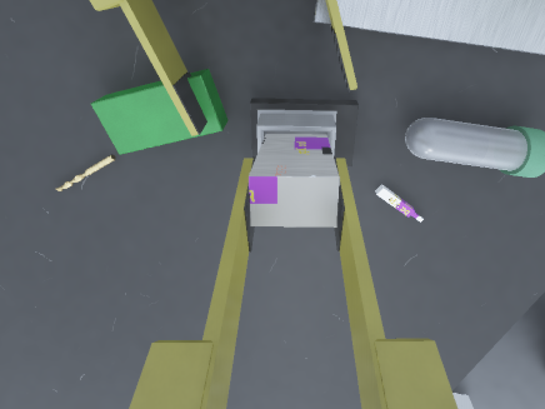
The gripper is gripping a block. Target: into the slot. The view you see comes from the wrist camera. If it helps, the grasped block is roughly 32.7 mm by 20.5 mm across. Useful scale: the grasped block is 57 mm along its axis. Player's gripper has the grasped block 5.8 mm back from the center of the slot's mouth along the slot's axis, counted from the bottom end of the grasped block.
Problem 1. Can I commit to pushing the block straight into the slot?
No. Swing the block's back end 9.5° farther from the camera, pivoting on its tip. Shift the block 3.0 mm farther from the camera. Then guide it straight in.
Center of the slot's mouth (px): (296, 151)
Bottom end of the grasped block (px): (296, 151)
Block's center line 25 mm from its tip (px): (295, 169)
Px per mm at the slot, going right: 1.8
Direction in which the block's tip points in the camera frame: [0.01, -0.27, 0.96]
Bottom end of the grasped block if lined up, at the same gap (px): (295, 156)
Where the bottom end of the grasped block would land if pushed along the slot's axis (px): (296, 146)
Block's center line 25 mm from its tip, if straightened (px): (295, 177)
